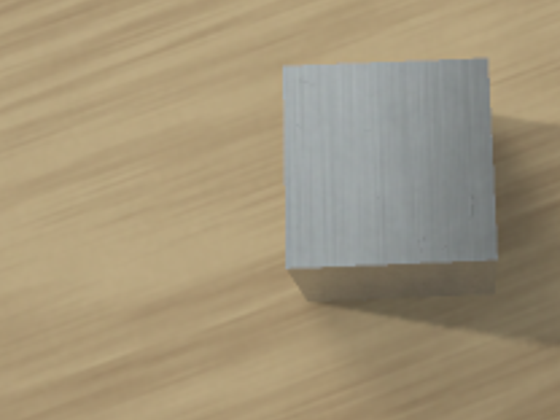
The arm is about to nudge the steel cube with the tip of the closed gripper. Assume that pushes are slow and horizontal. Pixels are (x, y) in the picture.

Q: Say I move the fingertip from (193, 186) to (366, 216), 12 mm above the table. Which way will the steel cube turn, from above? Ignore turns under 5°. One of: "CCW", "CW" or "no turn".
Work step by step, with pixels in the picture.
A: In the picture, it goes mostly right.
The center of mass is at (393, 185). Projected to the push's height, it's at (395, 190).
The push's line passes below the center of mass.
Pushing right, below the center of mass, turns it counterclockwise.
Answer: CCW
